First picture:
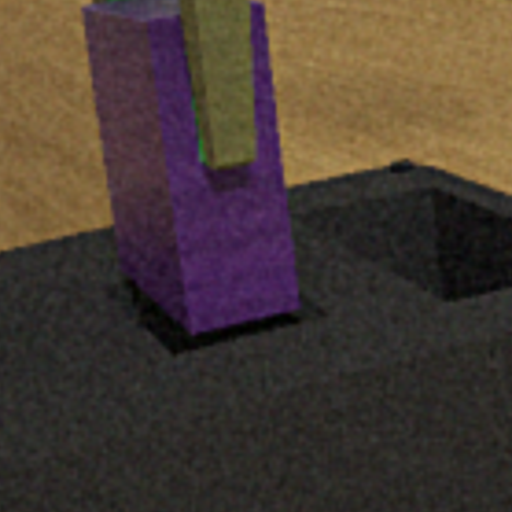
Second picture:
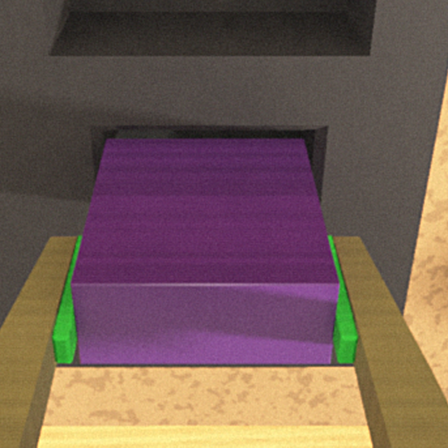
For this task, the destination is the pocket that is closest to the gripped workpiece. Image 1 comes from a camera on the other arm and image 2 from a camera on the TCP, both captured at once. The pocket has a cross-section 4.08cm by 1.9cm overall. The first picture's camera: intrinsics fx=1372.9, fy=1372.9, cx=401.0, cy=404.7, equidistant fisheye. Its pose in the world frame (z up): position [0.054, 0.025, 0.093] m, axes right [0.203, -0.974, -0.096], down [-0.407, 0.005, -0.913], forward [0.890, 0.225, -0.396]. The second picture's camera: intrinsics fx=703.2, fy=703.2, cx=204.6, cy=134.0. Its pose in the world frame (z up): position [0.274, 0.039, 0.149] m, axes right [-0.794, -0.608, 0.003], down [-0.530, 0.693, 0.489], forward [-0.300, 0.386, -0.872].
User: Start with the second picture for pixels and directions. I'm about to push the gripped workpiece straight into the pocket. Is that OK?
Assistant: Yes. It's lined up and straight, so slide it straight in.
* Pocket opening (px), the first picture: (198, 292)
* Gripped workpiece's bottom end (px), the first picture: (203, 288)
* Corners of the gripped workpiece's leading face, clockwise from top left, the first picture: (120, 270), (214, 248), (300, 309), (191, 335)
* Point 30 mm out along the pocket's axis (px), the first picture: (168, 87)
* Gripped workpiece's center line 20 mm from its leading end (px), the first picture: (184, 153)
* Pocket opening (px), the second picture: (209, 177)
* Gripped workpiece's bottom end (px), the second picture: (205, 173)
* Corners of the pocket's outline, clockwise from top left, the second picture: (101, 135), (317, 134), (309, 216), (108, 216)
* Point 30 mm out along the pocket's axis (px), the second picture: (210, 279)
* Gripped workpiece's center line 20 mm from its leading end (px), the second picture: (205, 235)
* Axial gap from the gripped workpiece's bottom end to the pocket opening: 0.3 mm
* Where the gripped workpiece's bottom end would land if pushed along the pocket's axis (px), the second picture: (205, 172)
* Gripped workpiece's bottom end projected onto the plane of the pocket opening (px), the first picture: (204, 289)
